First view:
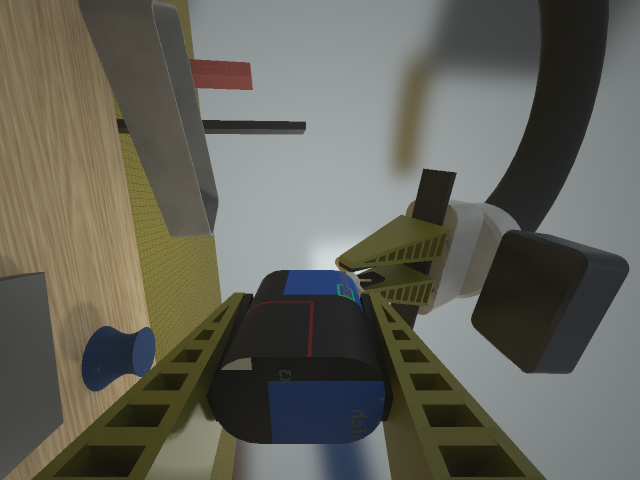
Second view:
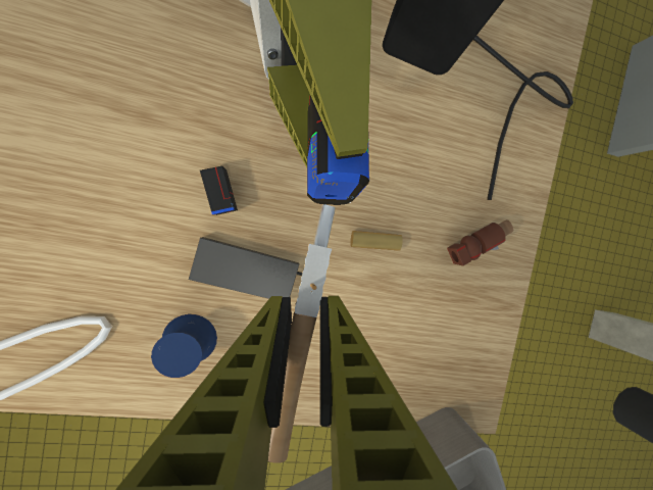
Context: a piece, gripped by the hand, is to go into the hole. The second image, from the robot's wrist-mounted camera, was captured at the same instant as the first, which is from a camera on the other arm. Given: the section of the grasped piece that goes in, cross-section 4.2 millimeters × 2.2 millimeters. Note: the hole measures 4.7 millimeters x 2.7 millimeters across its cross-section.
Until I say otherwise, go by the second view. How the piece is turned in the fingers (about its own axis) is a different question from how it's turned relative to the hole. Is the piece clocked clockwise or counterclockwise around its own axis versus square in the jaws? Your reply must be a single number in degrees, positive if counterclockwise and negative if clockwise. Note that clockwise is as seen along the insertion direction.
-6

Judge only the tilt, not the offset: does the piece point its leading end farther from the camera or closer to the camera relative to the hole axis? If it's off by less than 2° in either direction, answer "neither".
neither

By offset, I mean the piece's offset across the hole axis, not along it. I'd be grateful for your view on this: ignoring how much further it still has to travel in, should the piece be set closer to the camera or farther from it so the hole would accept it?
farther

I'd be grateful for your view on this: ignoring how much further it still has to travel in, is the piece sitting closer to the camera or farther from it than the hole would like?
closer
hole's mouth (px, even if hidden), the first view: (303, 300)
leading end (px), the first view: (363, 296)
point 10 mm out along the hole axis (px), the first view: (305, 286)
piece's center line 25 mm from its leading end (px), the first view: (351, 279)
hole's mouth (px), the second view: (331, 195)
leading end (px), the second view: (328, 206)
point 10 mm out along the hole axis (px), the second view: (331, 221)
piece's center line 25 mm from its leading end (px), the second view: (310, 290)
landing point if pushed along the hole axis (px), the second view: (328, 172)
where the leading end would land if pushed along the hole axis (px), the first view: (368, 312)
